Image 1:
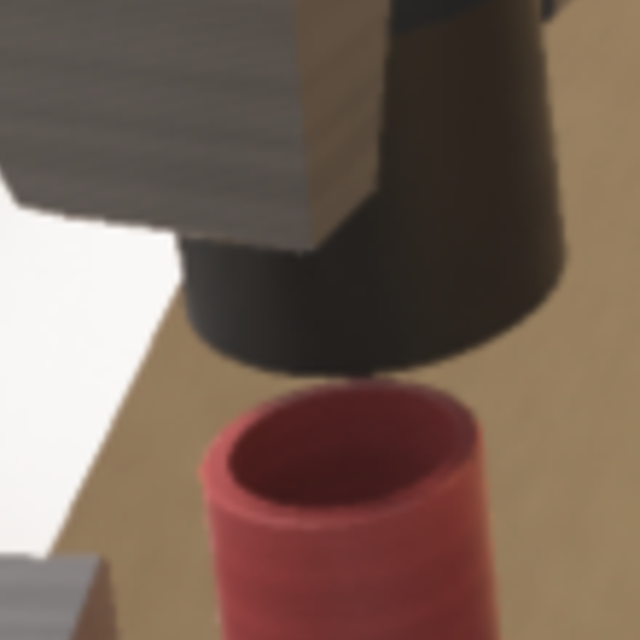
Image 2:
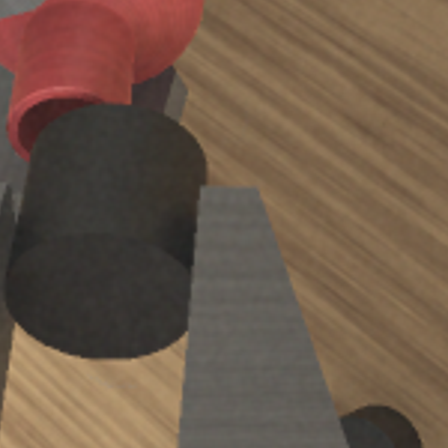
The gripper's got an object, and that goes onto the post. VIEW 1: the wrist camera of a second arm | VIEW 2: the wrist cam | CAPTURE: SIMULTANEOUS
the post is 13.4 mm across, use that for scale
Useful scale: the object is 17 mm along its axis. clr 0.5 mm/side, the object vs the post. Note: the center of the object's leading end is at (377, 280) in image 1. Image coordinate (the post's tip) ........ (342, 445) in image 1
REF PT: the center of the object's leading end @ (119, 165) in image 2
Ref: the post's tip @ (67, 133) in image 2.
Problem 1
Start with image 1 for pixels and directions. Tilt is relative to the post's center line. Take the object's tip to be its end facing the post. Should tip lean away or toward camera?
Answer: toward

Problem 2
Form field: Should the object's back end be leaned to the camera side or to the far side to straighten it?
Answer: The back end should be leaned 2° to the far side.

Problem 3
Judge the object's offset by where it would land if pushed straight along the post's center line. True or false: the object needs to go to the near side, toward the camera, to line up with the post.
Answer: True

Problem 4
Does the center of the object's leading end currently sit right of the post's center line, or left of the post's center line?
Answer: Right

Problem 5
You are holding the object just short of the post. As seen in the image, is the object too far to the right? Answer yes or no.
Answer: Yes
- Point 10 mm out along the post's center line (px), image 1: (322, 254)
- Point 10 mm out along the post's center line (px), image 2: (58, 204)
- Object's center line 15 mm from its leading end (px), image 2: (103, 283)
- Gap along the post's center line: 5.6 mm
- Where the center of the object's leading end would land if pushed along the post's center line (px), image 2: (122, 126)
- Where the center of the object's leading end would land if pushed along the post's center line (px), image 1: (388, 381)

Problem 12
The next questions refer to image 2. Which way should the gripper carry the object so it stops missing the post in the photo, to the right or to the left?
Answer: It should carry it to the left.

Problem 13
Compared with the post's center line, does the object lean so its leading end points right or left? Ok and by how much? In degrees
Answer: Right, 2 deg
